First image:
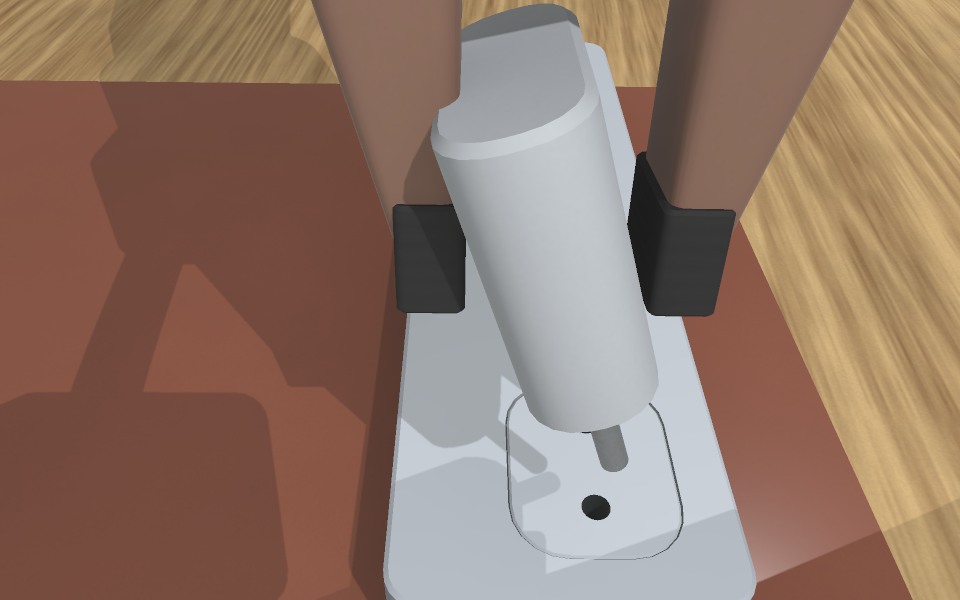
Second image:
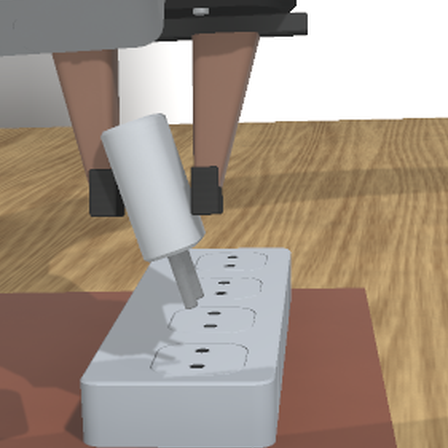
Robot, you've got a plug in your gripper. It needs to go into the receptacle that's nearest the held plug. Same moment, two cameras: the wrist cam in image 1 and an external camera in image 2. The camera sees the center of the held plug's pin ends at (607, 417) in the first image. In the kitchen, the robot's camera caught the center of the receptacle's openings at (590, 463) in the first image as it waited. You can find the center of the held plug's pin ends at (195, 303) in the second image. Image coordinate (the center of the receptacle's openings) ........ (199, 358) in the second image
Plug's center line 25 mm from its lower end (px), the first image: (574, 302)
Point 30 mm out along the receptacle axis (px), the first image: (612, 352)
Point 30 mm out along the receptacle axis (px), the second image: (197, 271)
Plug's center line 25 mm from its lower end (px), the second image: (170, 231)
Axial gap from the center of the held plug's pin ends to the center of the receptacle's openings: 20.5 mm
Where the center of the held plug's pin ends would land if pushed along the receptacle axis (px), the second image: (197, 363)
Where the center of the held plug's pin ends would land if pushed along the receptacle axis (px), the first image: (591, 488)
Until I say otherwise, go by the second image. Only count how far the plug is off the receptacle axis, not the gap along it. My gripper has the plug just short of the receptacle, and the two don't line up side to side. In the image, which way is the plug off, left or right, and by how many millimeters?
Left, 0.8 mm
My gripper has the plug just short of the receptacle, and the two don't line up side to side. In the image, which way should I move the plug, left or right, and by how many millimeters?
Right, 0.8 mm
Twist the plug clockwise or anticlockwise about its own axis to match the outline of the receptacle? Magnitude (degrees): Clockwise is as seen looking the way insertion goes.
0.0 degrees
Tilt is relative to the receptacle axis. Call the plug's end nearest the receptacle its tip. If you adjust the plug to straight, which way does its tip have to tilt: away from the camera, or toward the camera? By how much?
Away from the camera, 6.6 degrees
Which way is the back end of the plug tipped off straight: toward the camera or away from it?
The back end is tipped away from the camera.
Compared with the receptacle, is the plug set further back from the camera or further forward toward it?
Further forward
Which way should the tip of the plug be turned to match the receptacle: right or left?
Left
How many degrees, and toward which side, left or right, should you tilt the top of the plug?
17.3 degrees, right
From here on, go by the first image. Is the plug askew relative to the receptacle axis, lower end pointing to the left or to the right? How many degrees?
18.5 degrees right
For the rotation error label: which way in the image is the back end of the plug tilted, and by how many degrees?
Left, 18.5°
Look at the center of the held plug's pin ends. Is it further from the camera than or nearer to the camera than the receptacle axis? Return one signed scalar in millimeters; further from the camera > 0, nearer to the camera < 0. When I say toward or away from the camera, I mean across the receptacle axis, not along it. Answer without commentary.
-5.5
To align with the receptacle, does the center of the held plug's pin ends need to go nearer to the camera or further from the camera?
Further
